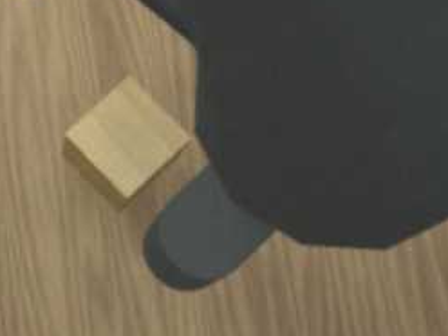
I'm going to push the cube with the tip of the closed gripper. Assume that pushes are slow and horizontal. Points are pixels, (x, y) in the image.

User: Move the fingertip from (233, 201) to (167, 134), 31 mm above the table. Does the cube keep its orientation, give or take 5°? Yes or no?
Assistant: No
